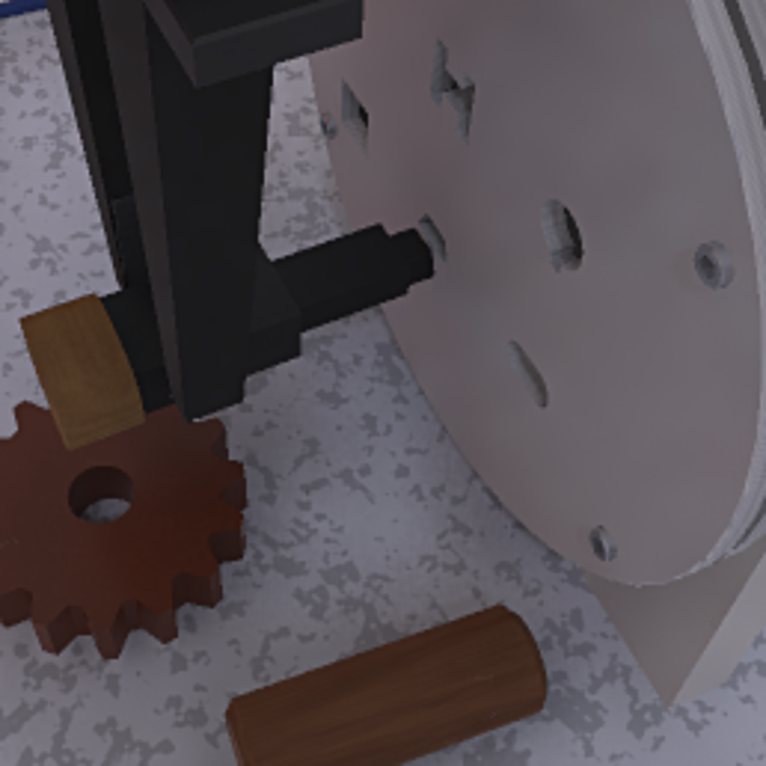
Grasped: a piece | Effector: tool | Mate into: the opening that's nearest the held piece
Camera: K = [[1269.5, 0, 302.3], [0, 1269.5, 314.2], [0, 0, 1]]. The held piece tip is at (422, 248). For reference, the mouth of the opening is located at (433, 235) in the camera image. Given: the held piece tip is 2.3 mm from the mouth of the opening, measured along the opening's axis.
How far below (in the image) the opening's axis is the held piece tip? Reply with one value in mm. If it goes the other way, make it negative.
1.5

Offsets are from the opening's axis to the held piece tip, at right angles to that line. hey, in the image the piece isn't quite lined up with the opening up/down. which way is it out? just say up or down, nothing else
down

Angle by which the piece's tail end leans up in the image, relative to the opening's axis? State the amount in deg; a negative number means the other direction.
-1

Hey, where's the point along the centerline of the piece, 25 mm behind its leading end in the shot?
(303, 290)

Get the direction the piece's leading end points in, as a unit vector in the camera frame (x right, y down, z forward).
[0.91, -0.33, 0.26]

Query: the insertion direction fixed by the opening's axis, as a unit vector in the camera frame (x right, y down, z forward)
[0.91, -0.32, 0.25]

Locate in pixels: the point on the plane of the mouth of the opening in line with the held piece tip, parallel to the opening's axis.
(432, 244)

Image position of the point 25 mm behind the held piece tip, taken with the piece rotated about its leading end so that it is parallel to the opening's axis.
(302, 289)
